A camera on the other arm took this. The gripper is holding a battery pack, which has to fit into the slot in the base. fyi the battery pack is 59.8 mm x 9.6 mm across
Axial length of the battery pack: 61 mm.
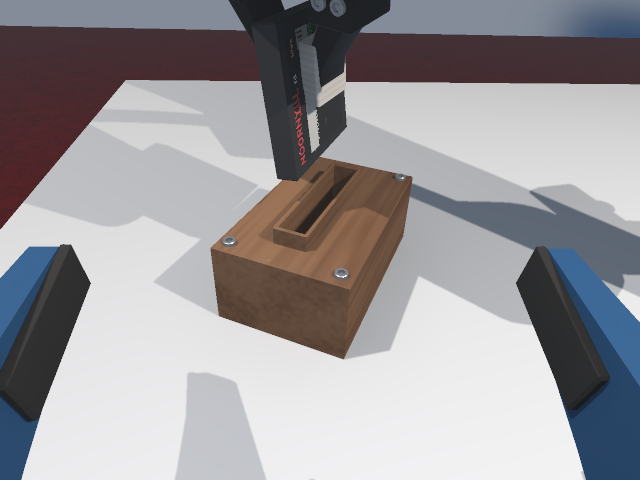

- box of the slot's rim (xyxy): [277, 164, 356, 233]
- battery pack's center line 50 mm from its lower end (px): (302, 37)
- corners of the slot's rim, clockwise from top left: (334, 164), (356, 168), (304, 233), (277, 226)
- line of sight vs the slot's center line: 60°
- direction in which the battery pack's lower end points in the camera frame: [0.09, 0.83, 0.55]
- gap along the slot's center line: 12.0 mm
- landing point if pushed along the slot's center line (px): (314, 174)
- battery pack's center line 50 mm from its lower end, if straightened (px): (318, 37)

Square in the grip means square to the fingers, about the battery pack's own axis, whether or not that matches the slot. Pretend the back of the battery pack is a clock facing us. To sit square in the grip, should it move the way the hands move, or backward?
It should move the way the hands move, 17°.

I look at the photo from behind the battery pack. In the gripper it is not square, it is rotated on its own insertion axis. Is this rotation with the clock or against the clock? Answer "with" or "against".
against

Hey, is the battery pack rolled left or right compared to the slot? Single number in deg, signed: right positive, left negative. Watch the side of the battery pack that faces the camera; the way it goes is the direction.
0

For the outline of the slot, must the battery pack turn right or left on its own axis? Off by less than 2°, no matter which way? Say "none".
none

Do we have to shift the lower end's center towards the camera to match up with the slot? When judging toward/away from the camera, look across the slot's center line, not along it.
yes

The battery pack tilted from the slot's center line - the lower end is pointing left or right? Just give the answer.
right

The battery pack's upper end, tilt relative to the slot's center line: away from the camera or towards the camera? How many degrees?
away, 1°

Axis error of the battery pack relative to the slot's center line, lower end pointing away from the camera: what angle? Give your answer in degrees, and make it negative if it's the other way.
-1

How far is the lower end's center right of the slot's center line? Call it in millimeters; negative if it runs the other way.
-3.4

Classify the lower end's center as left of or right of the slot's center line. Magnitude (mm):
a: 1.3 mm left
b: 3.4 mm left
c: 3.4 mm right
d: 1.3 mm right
b
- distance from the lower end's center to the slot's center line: 19.1 mm
